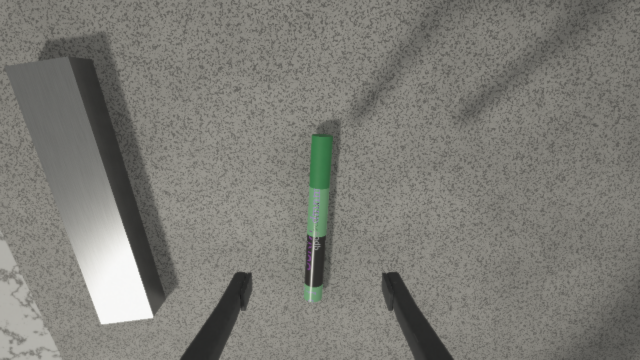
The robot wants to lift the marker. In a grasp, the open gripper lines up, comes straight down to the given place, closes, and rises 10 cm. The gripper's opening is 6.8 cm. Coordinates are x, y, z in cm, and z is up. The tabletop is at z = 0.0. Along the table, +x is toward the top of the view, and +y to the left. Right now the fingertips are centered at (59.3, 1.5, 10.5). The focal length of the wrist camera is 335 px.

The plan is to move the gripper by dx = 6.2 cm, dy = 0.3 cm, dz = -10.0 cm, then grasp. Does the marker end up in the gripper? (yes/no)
yes
